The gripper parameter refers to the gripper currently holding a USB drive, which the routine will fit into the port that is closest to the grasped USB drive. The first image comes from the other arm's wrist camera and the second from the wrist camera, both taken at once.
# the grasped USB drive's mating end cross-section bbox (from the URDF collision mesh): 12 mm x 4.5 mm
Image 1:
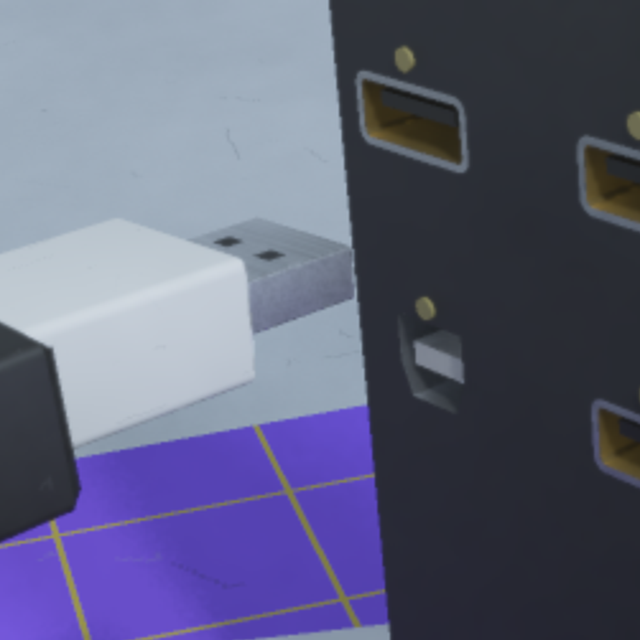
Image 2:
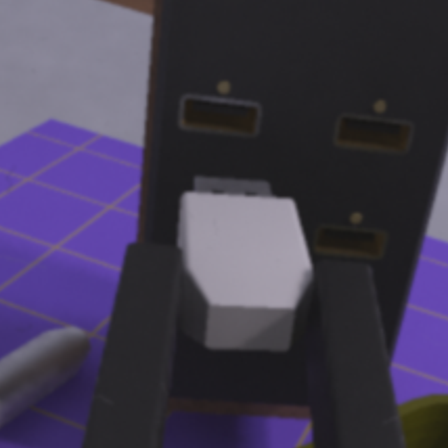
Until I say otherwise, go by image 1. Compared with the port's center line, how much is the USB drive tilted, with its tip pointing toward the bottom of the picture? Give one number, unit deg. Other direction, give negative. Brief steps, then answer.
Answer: Tip at (306, 256)
20 mm back along its center line: (103, 325)
If it were straight, that would be at (99, 333)
The difference has a component of 6.0 px toward the top of the picture
At about 13.16 px/mm, that's 6.0 / 13.16 = 0.5 mm
Its back end leans asin(0.5 / 20) = 1° that way, so its tip points toward the bottom of the picture
Answer: 1
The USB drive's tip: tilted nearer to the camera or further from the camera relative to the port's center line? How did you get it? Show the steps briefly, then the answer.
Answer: Tip at (306, 256)
20 mm back along its center line: (103, 325)
If it were straight, that would be at (99, 333)
The difference has a component of 6.7 px nearer to the camera
At about 6.16 px/mm, that's 6.7 / 6.16 = 1.1 mm
Its back end leans asin(1.1 / 20) = 3° that way, so its tip points further from the camera
Answer: further
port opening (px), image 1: (411, 120)
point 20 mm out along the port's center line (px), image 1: (217, 187)
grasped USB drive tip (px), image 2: (230, 191)
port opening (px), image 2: (220, 116)
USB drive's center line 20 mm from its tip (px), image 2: (238, 249)
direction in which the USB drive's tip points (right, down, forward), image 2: [-0.13, -0.49, 0.86]
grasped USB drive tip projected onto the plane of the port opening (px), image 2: (229, 155)
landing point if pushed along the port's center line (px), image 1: (437, 207)
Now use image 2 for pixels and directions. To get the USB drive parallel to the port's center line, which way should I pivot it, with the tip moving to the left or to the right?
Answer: right
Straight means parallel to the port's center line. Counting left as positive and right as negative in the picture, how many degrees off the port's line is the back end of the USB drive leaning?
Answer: -3°
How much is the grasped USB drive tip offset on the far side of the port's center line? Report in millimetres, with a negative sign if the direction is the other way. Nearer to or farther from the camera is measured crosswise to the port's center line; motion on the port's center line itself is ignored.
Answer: 7.4
